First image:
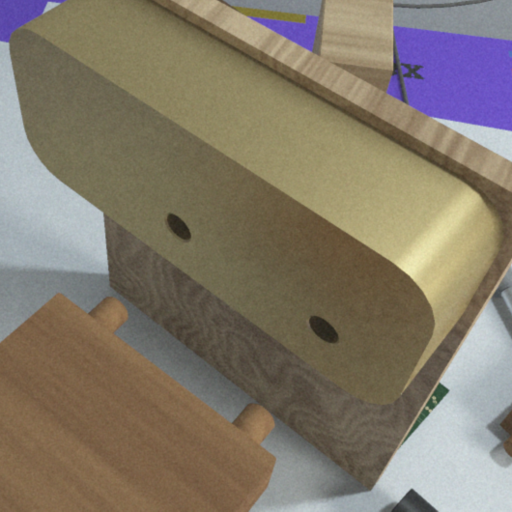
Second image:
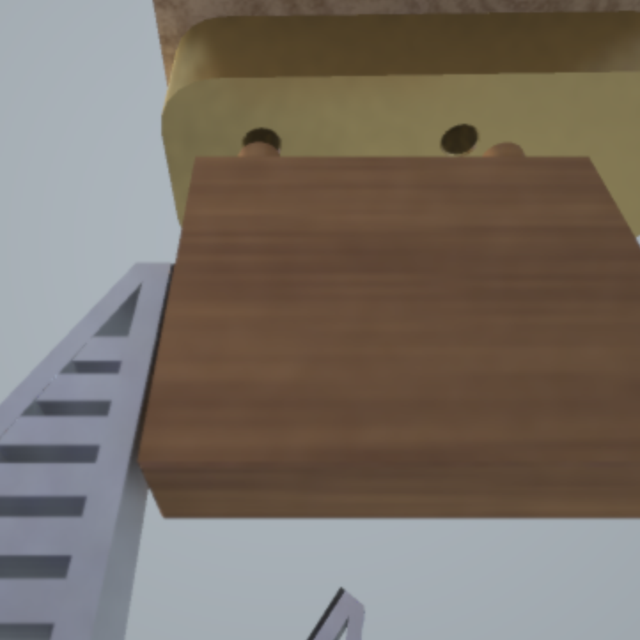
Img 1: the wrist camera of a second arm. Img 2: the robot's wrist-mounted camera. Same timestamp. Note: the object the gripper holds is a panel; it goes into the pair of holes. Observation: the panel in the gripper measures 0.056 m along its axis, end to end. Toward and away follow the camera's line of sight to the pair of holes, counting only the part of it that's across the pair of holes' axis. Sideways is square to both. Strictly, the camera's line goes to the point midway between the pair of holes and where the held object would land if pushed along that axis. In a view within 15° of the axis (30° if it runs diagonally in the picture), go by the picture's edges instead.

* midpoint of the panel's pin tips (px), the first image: (187, 358)
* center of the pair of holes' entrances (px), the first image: (246, 277)
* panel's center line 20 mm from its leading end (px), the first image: (124, 424)
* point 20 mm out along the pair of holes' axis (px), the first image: (186, 336)
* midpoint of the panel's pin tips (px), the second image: (380, 157)
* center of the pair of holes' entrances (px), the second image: (361, 142)
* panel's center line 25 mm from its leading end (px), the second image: (399, 268)
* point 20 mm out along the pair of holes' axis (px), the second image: (374, 208)
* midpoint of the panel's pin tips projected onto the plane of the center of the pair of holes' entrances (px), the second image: (366, 97)
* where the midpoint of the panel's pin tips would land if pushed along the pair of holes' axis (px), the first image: (242, 303)
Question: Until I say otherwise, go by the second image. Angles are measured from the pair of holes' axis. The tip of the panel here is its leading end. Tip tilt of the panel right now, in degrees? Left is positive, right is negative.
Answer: -2°
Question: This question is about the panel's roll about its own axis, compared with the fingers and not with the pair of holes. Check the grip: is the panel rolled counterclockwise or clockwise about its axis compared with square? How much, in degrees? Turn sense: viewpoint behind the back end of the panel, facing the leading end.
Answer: 0°
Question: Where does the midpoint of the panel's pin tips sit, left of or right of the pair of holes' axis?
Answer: right
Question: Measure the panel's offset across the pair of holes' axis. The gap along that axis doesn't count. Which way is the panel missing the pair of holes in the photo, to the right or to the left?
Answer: It's missing it to the right.
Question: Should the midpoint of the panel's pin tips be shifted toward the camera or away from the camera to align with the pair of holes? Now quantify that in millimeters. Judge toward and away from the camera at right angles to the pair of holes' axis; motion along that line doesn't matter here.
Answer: 10.2 mm away
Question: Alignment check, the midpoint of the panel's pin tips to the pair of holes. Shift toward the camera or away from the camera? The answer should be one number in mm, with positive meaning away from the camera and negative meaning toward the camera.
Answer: 10.2
